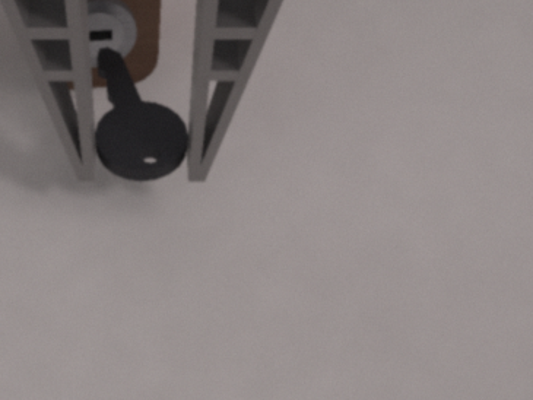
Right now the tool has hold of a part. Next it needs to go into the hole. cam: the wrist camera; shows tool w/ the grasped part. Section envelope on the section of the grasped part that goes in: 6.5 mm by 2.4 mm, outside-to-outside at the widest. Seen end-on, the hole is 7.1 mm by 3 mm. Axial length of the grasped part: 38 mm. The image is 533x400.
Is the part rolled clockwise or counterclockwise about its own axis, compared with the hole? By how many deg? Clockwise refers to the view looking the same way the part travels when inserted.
1 deg counterclockwise
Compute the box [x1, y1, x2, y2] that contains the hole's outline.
[82, 29, 112, 41]
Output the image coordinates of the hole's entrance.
[97, 35]
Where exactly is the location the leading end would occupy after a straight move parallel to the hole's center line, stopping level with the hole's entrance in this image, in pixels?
[100, 34]
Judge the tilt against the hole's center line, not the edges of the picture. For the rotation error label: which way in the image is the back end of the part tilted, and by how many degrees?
Right, 10°
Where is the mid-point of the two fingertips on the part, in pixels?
[141, 168]
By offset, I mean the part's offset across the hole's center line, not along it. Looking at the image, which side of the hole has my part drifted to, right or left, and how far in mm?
Right, 1 mm
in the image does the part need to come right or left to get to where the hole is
left
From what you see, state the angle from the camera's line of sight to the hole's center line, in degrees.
37
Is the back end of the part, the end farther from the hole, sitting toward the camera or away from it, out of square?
Away from it
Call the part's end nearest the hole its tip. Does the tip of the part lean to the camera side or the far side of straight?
It leans to the camera side, by 4°.
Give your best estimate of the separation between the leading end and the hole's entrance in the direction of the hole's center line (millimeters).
6
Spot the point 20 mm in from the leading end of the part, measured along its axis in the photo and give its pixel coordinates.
[129, 111]
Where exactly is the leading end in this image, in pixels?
[103, 51]
